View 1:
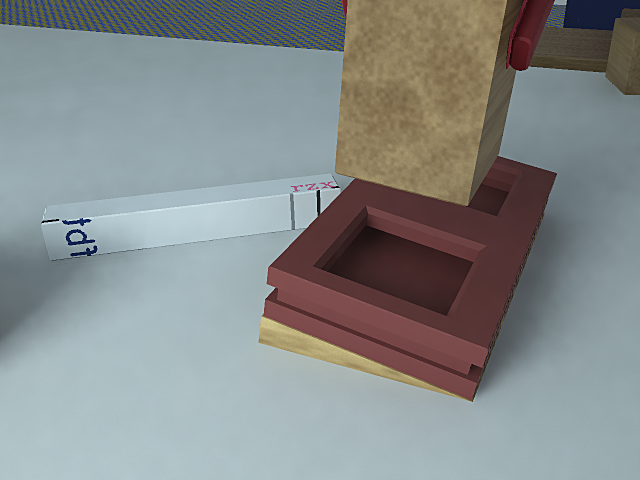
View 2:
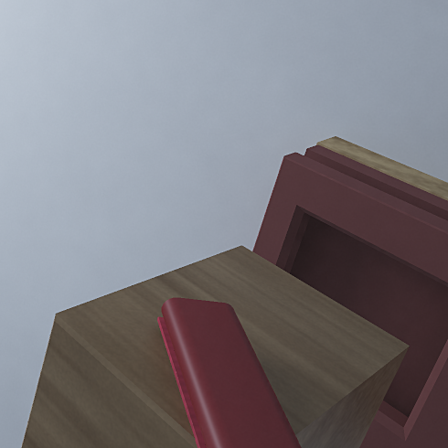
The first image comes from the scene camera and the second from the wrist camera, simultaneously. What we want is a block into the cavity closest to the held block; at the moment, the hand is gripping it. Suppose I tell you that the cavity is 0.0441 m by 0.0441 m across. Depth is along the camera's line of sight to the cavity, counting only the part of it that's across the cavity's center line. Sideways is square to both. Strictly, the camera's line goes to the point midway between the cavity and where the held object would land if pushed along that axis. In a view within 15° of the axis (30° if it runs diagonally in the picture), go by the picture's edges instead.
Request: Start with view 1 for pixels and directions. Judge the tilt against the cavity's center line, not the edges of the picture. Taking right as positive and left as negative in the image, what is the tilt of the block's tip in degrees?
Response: 4°

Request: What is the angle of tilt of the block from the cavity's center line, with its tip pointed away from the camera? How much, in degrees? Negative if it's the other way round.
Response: -1

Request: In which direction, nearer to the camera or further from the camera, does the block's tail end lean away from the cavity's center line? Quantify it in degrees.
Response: Further, 1 deg

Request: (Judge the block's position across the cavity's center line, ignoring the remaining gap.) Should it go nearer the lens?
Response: Yes

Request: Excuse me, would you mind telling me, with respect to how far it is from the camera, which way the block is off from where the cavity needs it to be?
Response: Too far from the camera

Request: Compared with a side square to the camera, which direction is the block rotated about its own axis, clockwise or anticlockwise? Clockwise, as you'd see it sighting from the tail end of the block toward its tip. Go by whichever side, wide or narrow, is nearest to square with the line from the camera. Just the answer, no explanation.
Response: Clockwise

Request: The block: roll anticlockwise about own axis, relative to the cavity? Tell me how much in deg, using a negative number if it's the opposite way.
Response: 0

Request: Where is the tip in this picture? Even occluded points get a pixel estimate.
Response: (419, 164)

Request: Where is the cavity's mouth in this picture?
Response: (404, 255)

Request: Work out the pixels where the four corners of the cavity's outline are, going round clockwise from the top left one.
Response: (368, 209), (480, 246), (447, 312), (320, 265)

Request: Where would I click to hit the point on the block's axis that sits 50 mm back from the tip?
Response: (443, 5)

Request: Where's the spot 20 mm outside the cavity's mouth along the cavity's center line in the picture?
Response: (415, 206)

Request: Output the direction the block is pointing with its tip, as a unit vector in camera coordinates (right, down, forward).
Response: [-0.06, 0.85, 0.52]

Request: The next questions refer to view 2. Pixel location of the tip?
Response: (290, 359)

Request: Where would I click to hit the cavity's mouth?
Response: (348, 318)

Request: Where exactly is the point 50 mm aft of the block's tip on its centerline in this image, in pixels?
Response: (165, 437)

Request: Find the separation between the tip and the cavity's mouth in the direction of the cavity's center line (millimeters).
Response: 34.6 mm

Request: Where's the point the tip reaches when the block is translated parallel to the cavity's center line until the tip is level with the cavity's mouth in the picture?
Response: (354, 315)

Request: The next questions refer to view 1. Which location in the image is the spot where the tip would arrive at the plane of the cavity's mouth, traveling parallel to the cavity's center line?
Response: (400, 252)

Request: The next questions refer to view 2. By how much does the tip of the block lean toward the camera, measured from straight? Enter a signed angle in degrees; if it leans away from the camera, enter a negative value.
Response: -4°

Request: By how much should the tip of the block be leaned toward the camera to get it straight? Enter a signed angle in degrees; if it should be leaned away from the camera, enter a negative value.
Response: 4°
